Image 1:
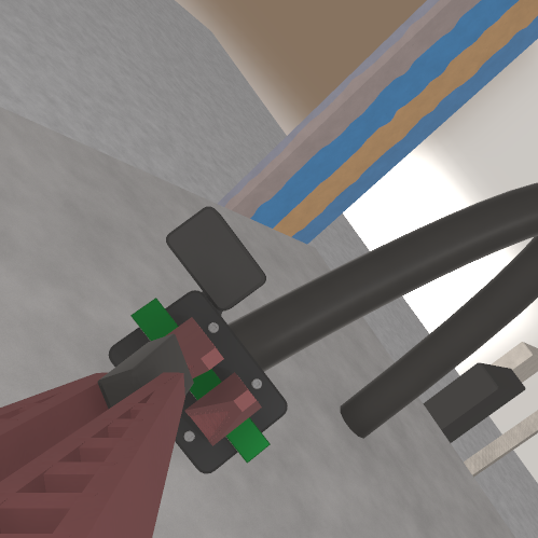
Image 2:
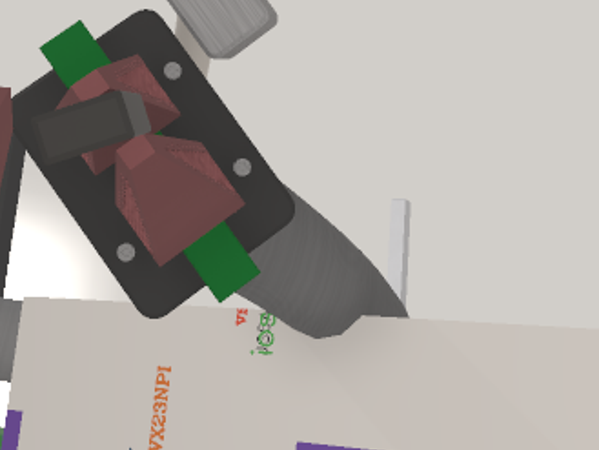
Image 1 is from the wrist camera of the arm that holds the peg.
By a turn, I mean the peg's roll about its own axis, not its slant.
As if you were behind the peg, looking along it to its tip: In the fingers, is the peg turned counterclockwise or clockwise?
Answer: counterclockwise

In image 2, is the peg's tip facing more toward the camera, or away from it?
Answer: toward
